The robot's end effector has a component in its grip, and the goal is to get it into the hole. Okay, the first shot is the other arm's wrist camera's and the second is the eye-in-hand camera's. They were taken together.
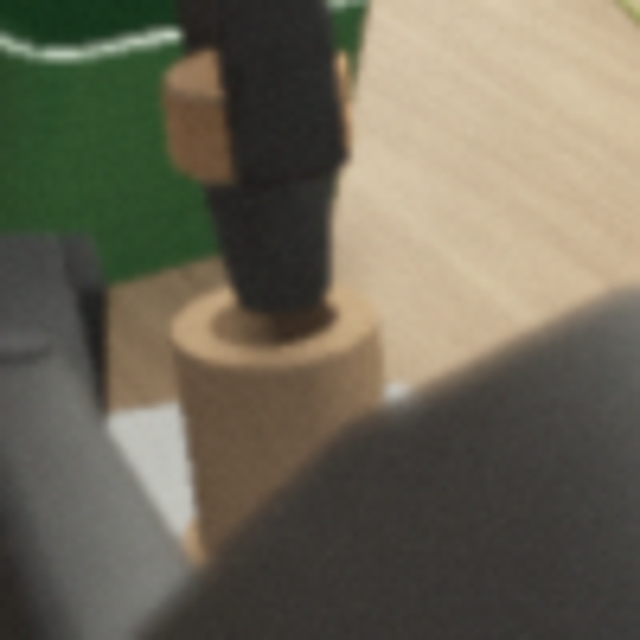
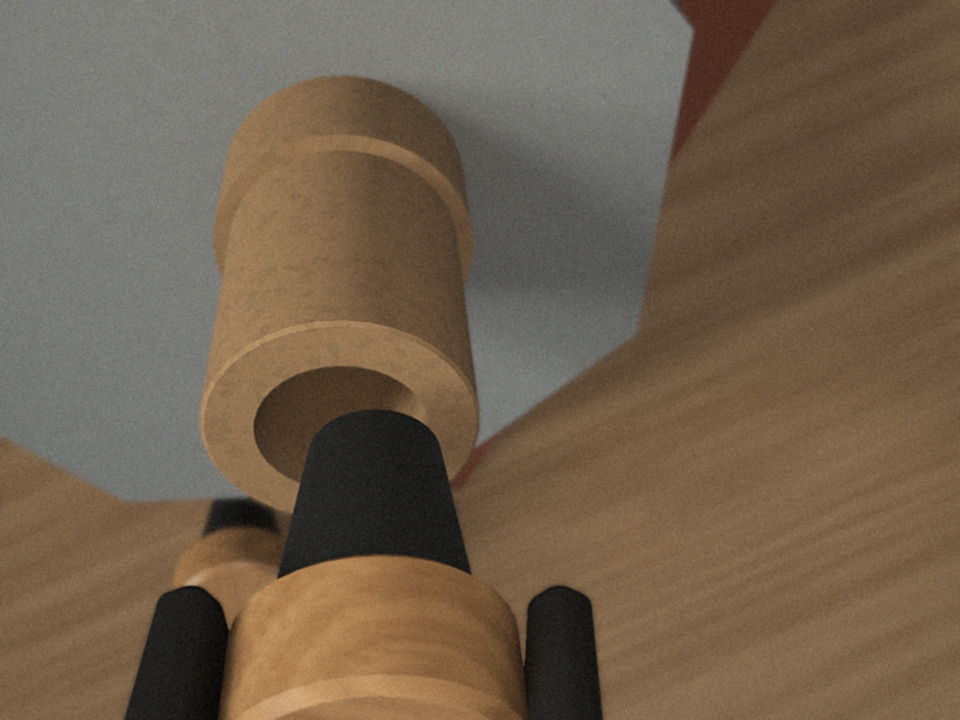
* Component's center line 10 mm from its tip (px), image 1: (273, 225)
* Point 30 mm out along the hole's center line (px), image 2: (338, 699)
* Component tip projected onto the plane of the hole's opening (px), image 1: (286, 328)
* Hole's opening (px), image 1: (273, 320)
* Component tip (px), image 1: (282, 294)
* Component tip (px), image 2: (375, 456)
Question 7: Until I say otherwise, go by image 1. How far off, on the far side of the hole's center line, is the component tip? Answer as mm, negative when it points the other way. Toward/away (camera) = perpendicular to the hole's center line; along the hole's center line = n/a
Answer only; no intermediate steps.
-3
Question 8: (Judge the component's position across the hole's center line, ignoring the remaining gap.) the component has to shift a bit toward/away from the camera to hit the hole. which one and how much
away, 3 mm
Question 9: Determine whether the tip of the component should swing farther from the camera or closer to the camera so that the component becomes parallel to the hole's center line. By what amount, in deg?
1° farther
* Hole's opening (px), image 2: (342, 431)
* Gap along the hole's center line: 5 mm
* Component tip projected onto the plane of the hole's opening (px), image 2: (374, 421)
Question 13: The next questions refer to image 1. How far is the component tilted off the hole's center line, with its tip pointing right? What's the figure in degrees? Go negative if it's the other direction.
1
